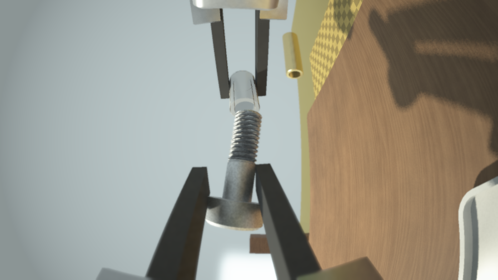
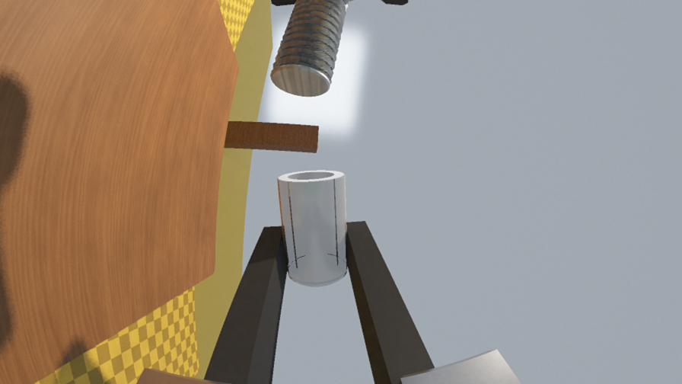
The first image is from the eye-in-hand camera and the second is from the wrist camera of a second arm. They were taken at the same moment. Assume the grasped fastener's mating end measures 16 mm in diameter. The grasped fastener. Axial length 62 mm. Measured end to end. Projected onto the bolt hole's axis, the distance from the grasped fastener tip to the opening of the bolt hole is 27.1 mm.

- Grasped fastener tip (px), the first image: [248, 115]
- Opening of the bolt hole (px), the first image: [244, 109]
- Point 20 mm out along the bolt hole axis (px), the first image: [246, 129]
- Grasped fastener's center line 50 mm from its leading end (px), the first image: [236, 202]
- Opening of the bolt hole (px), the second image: [310, 175]
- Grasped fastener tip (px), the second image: [299, 83]
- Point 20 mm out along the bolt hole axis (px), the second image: [308, 116]
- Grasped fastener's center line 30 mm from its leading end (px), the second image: [321, 5]
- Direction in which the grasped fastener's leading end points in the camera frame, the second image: [-0.15, 0.98, -0.10]
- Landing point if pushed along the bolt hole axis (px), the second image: [304, 189]
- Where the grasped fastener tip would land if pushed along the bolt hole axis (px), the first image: [245, 86]
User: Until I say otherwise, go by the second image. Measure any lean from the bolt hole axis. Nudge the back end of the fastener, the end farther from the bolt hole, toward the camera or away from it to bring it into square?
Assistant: Toward the camera
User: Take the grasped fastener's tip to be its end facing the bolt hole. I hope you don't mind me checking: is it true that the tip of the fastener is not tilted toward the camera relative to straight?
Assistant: No
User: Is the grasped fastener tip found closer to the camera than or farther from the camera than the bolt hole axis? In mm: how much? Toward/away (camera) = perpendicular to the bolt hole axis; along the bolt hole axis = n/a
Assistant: Closer, 21.8 mm
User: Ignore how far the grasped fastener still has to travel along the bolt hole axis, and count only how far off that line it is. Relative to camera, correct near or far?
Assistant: Far
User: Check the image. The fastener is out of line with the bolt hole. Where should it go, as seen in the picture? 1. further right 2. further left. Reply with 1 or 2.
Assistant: 1
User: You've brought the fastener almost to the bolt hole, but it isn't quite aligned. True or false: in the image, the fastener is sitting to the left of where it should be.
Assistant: True
